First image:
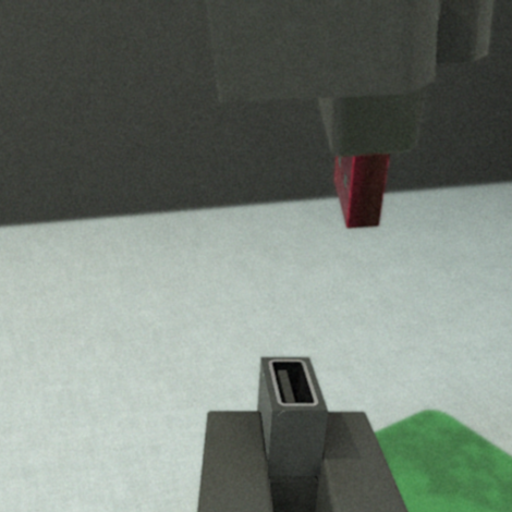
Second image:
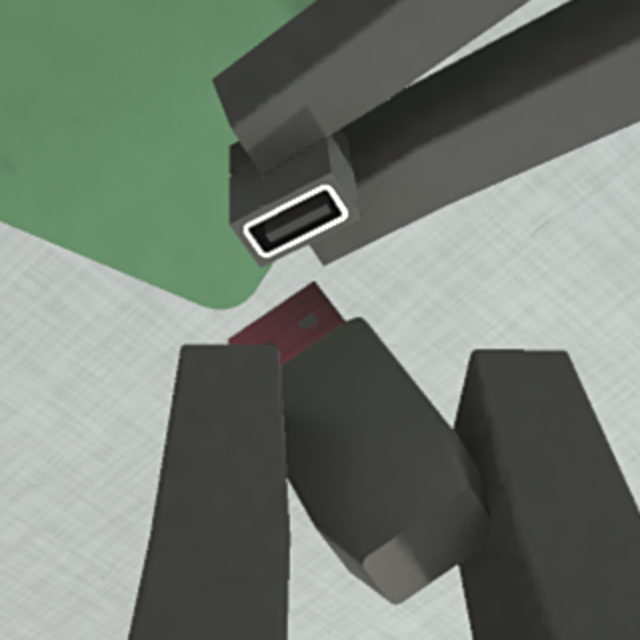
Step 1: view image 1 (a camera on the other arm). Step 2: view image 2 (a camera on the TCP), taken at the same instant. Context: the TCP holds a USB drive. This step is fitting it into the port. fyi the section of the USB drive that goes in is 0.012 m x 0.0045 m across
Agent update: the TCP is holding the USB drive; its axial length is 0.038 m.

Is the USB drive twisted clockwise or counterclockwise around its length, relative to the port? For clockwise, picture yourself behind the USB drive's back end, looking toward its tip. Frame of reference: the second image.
Clockwise
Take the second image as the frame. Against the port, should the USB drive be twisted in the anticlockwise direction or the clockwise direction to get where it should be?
anticlockwise
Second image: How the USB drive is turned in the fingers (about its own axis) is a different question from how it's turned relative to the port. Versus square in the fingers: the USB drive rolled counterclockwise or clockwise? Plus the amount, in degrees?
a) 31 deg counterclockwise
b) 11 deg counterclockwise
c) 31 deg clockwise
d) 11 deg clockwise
a
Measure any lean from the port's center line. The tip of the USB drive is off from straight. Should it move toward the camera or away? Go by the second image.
toward
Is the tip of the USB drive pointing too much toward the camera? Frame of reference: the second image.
No
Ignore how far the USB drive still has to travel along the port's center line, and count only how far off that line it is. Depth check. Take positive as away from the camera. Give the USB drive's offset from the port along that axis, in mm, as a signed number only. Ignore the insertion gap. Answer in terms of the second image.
-5.9
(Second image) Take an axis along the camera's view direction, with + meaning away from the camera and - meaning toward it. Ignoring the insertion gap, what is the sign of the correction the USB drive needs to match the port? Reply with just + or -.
+
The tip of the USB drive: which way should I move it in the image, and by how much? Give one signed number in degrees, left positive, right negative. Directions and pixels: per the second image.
-19°
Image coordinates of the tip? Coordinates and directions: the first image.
[355, 203]
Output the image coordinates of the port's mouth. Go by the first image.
[292, 381]
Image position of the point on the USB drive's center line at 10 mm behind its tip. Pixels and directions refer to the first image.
[362, 139]
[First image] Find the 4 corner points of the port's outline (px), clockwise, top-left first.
[271, 361], [301, 361], [315, 404], [281, 404]
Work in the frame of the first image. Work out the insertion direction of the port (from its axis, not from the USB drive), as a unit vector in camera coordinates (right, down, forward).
[0.00, 0.88, 0.47]
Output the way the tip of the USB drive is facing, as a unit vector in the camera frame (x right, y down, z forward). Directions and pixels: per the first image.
[0.10, 0.69, 0.72]
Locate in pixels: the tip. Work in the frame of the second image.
[278, 321]
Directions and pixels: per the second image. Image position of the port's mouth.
[295, 221]
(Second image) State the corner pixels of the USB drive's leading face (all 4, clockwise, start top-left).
[225, 338], [313, 278], [330, 304], [243, 363]
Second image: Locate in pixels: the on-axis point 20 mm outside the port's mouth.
[302, 308]
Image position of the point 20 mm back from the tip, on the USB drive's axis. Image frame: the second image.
[349, 427]
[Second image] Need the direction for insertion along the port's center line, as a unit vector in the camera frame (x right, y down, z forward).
[0.01, -0.53, 0.85]
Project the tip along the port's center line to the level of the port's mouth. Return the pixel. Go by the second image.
[270, 186]
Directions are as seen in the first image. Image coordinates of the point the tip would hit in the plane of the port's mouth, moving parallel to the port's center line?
[332, 381]
